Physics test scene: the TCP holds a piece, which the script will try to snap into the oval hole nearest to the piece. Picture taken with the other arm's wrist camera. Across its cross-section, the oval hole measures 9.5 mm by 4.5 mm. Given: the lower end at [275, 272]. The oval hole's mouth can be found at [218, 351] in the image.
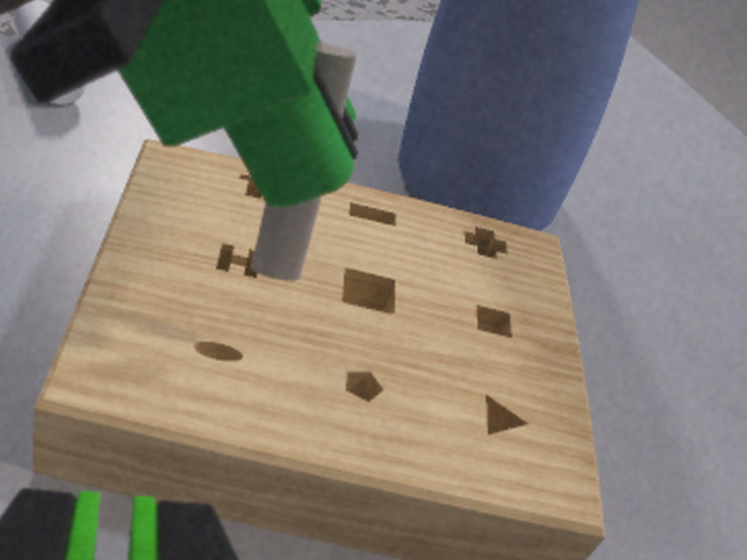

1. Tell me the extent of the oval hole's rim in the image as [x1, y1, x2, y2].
[193, 341, 242, 361]
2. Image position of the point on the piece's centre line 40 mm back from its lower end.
[324, 62]
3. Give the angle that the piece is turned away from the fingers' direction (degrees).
36°
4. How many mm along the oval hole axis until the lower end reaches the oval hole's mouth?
21.4 mm
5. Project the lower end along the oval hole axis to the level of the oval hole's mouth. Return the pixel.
[253, 357]
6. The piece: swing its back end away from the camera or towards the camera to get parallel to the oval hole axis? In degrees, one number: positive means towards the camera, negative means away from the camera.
2
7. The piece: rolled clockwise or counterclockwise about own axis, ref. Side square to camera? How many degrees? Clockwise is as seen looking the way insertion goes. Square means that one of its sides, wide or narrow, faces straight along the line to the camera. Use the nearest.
Counterclockwise, 3°
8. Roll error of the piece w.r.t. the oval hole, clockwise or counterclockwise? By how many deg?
0°
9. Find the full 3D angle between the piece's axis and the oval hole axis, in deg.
2°
